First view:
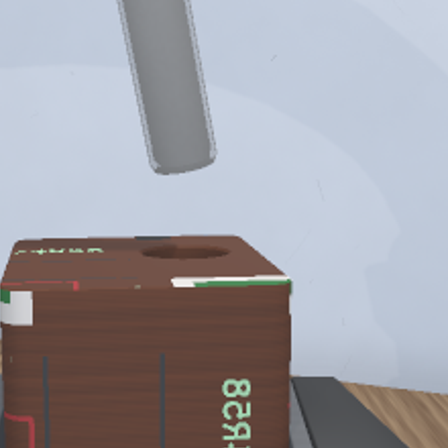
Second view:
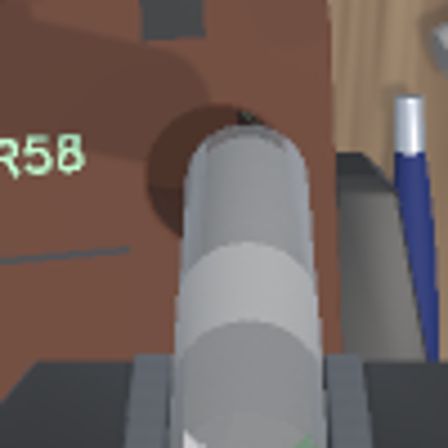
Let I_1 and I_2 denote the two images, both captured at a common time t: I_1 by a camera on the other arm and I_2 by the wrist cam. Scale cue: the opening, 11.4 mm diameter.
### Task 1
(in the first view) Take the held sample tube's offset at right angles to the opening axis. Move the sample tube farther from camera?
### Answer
No
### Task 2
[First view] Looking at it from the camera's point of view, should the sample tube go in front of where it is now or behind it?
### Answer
front
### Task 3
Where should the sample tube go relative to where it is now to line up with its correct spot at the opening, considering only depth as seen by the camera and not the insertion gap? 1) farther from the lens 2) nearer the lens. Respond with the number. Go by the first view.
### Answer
2
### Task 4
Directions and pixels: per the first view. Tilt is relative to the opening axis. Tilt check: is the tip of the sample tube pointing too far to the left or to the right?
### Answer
right
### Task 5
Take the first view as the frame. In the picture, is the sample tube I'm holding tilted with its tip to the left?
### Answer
No
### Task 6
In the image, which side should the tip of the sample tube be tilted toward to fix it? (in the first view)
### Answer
Left
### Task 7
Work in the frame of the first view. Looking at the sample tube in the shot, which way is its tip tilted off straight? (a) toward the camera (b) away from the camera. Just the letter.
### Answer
b
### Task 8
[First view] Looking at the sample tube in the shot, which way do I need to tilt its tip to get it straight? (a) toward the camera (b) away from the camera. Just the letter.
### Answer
a
